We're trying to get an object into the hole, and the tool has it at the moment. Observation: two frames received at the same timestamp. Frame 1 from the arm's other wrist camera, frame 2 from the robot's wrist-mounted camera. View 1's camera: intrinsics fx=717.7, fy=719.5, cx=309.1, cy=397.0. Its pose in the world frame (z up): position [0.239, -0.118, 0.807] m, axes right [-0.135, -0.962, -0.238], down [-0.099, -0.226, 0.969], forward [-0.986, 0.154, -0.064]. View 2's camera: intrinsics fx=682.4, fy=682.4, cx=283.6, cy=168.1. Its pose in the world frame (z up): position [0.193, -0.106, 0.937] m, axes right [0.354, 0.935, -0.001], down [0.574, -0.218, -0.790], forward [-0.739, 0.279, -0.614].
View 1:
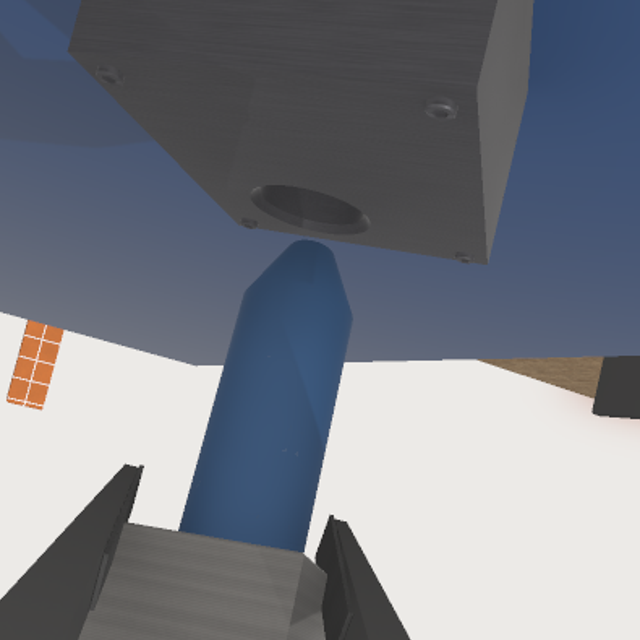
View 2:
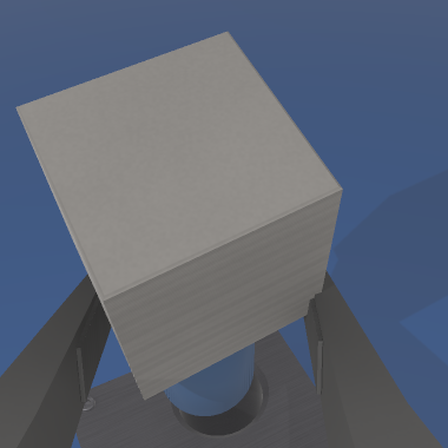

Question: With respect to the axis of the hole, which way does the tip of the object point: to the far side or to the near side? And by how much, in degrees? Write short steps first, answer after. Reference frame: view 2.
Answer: If it were straight, the object would be seen about 35° from end-on
It's seen about 18° from end-on
Its tail end leans 35 - 18 = 17° to the near side, so its tip points to the far side
=> 17° to the far side
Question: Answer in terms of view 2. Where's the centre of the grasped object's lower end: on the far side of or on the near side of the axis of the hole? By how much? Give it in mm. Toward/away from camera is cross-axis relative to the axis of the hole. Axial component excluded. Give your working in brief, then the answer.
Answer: View 2: tip at [209, 385], hole at [220, 393]
View 1: tip at [311, 253], hole at [310, 211]
Let g be the gap along the axis, d the offset away from view 2's camera, and s the offset to the right in view 2
s ≈ -2.9 mm
In view 2 it looks 2.5 mm out along the axis: 0.56 g + 0.83 d + 0.01 s = 2.5
In view 1 it looks 9.3 mm out along the axis: 0.95 g + 0.3 d + 0.01 s = 9.3
Solving: g = 11.3 mm, d = -4.5 mm
=> 4.5 mm to the near side
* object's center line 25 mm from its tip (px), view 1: [288, 346]
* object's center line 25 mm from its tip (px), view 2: [205, 356]
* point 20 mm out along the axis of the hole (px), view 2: [216, 353]
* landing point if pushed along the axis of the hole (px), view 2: [212, 407]
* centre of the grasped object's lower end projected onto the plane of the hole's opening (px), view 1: [322, 208]
